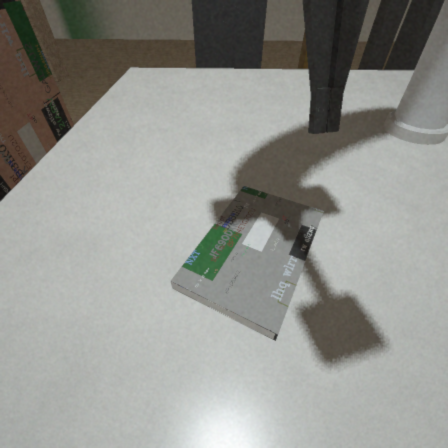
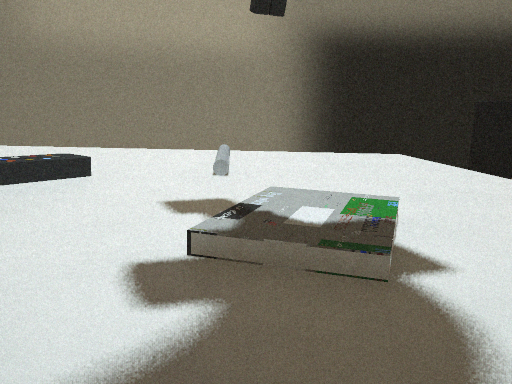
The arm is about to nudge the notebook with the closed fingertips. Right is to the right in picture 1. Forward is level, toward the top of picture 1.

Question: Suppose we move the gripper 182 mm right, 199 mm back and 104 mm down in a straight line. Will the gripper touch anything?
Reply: Yes
